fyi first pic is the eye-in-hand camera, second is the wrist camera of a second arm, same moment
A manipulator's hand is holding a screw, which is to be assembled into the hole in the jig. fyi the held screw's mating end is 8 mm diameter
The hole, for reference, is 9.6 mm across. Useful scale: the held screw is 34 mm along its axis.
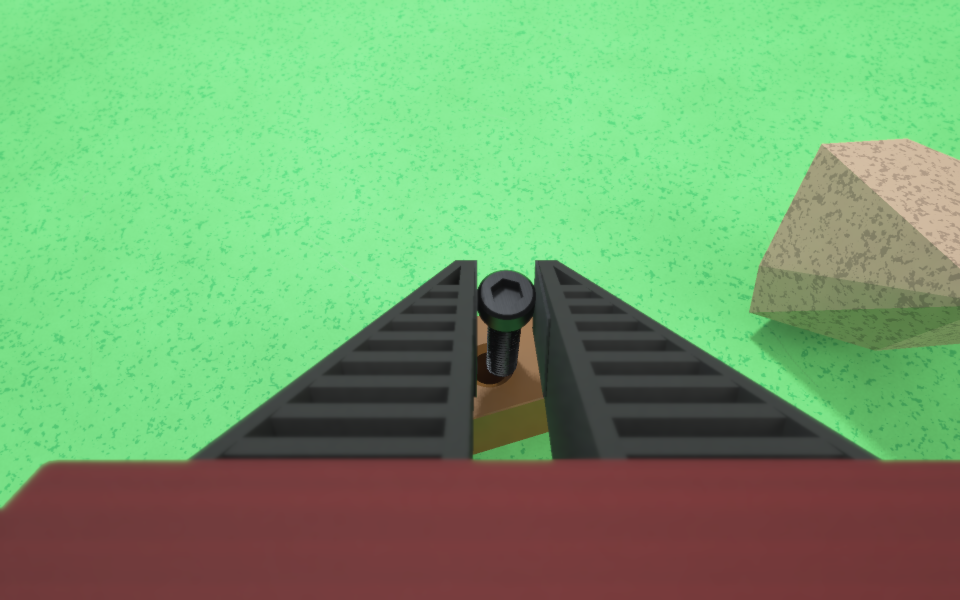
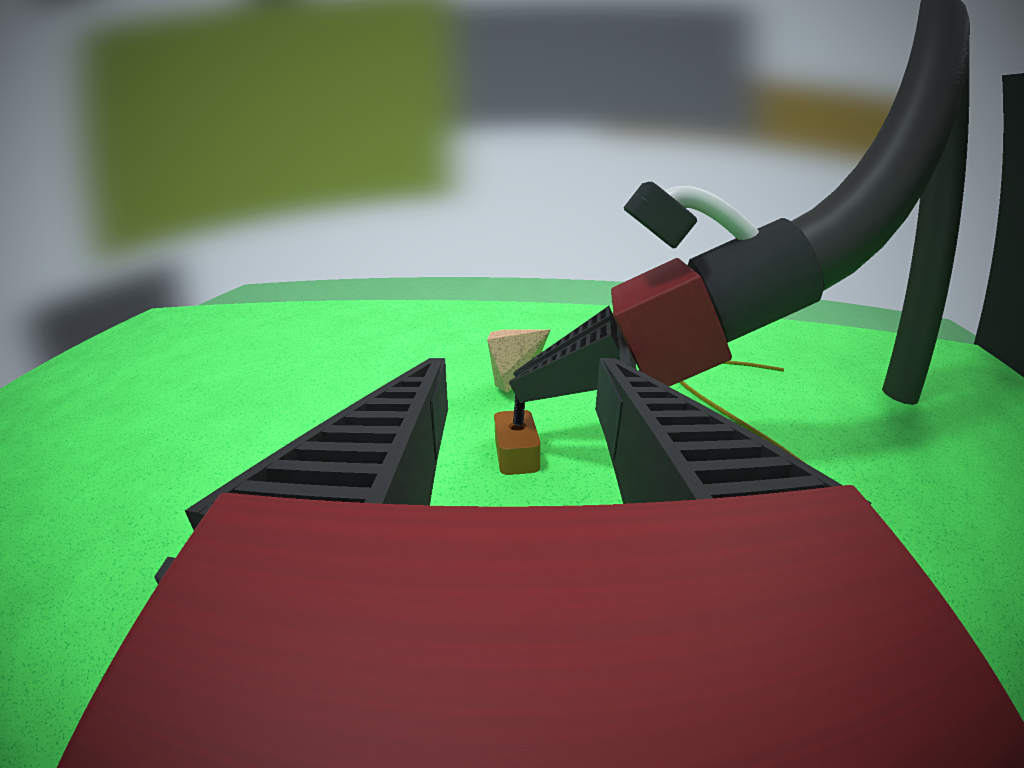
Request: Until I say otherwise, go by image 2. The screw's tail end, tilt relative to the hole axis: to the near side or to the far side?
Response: far side
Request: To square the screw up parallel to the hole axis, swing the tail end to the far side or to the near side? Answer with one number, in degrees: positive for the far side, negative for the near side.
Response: -2
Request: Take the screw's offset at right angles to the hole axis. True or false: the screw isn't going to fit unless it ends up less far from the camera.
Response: True
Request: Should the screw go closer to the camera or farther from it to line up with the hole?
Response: Closer
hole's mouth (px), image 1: (489, 364)
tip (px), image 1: (501, 363)
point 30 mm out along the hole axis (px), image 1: (485, 295)
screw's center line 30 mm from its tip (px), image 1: (506, 303)
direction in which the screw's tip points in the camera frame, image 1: [0.00, 0.52, 0.86]
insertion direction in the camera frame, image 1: [0.04, 0.58, 0.81]
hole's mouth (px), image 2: (517, 426)
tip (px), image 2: (518, 423)
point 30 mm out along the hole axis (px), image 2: (516, 388)
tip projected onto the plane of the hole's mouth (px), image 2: (518, 423)
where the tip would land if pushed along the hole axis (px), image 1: (501, 364)
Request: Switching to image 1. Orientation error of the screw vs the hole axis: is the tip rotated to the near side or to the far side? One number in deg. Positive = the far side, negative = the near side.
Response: 5
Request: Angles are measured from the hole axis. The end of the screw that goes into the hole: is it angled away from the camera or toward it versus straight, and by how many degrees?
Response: Away from the camera, 5°
